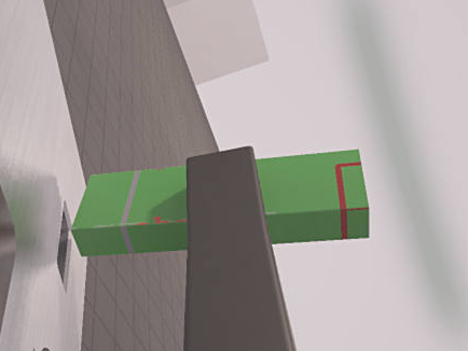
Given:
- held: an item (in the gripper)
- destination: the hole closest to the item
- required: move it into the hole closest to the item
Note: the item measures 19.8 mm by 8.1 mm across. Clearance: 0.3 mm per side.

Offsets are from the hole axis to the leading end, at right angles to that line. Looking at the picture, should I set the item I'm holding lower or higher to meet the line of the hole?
lower
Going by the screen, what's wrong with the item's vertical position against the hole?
It's high
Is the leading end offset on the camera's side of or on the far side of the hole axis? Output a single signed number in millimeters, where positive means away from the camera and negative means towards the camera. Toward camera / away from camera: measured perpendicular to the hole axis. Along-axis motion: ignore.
-0.9
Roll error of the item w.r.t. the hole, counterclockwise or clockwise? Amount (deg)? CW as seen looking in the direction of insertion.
1 degree clockwise
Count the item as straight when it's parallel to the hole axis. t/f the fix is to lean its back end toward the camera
false
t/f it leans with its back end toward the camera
true
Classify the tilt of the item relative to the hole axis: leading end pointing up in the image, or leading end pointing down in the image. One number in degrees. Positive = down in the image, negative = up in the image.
-1
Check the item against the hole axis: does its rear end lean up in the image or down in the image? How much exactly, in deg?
1 degree down
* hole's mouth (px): (65, 245)
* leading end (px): (86, 214)
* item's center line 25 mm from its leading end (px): (195, 205)
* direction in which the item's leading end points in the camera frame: [-0.97, 0.08, 0.23]
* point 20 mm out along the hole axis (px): (152, 236)
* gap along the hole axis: 5.6 mm
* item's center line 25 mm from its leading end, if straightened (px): (196, 203)
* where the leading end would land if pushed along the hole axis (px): (61, 217)
